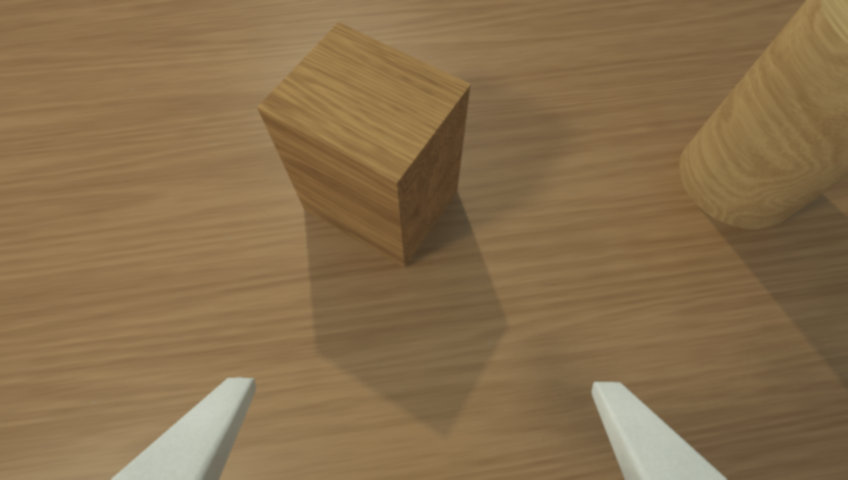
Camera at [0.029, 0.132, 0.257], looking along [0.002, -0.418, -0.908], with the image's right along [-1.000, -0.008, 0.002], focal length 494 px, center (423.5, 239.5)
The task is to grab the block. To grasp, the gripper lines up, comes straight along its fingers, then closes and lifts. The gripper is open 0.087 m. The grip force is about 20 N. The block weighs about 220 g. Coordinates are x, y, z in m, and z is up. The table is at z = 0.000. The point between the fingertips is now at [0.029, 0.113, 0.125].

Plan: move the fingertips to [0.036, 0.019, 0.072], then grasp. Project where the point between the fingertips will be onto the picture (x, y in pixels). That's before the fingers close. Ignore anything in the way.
[410, 181]

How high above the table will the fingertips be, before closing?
0.072 m

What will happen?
It slips out as the fingers close.

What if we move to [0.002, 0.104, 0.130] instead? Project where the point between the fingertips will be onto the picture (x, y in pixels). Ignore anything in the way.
[529, 347]

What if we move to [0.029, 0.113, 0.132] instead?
[425, 381]

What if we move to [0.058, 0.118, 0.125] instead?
[312, 402]

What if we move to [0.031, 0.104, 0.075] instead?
[419, 381]
